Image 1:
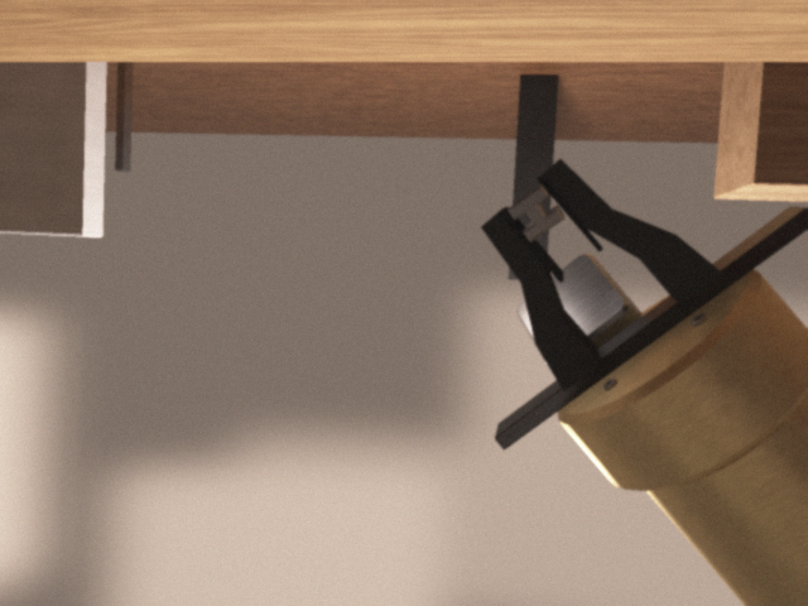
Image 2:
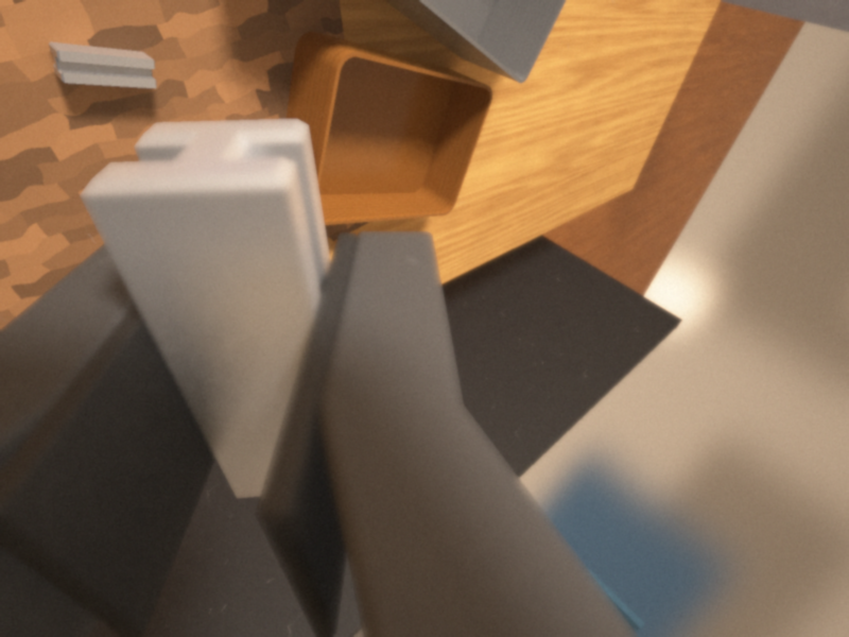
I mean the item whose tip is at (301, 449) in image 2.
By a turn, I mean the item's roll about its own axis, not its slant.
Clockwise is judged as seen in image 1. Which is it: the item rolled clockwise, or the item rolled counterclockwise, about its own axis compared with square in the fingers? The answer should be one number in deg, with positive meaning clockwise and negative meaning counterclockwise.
5.4
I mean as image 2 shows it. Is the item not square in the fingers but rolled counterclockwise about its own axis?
Yes
